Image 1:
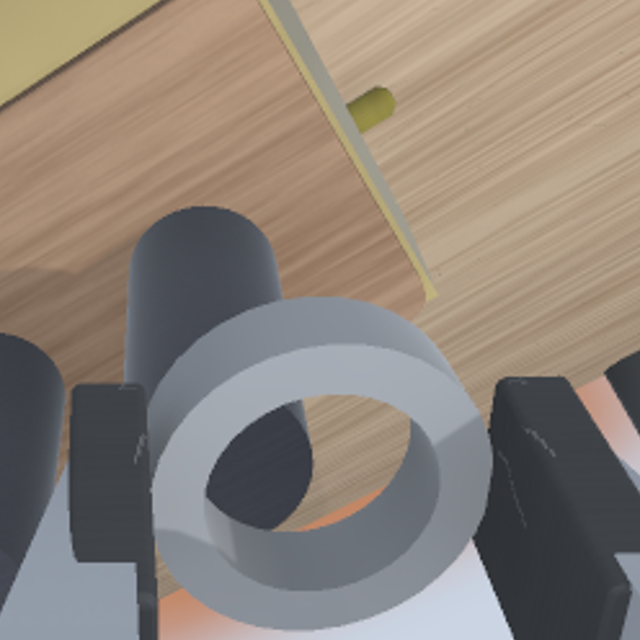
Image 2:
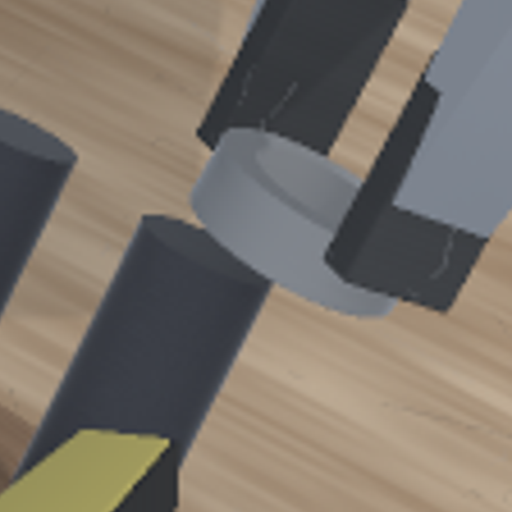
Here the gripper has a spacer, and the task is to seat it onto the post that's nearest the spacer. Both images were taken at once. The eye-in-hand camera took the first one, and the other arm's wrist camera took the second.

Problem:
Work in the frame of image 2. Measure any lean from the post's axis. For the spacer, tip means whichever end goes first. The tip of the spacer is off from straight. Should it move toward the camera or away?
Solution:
toward

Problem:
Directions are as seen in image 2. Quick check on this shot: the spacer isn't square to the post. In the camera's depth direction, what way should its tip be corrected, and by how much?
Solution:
Toward the camera, 5°

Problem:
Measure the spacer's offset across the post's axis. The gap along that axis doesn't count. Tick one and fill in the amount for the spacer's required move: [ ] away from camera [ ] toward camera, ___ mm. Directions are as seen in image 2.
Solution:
Away from camera, 2 mm

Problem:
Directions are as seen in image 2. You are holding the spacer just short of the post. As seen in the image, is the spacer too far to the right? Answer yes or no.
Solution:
Yes

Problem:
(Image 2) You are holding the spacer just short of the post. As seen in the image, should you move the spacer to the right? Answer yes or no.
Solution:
No

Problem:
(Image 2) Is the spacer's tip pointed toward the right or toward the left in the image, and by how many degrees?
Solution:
Toward the left, 4°
